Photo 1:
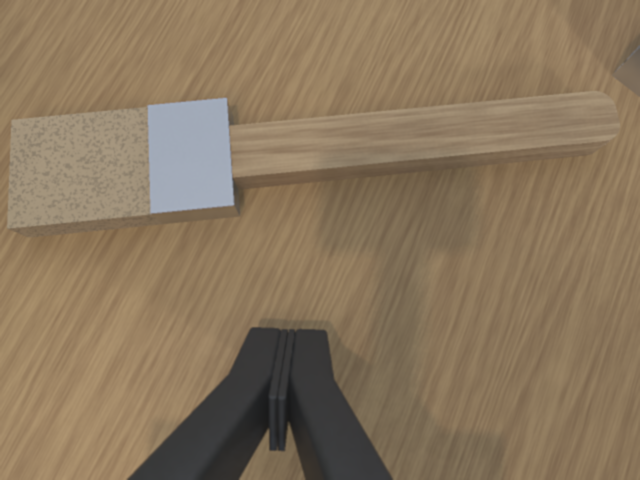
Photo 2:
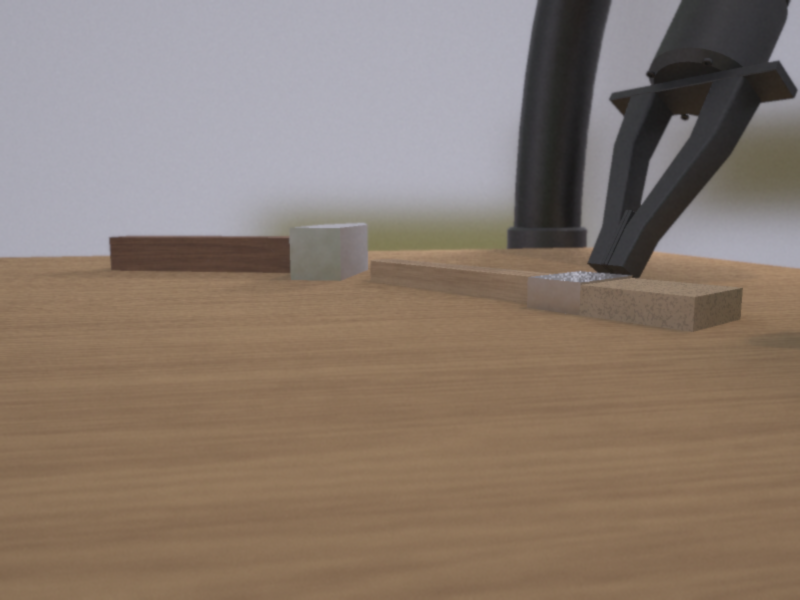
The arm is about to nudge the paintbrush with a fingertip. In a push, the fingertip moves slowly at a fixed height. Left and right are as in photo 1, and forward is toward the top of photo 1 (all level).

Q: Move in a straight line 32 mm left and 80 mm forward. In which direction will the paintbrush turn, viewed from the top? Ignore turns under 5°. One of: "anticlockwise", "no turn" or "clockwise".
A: clockwise
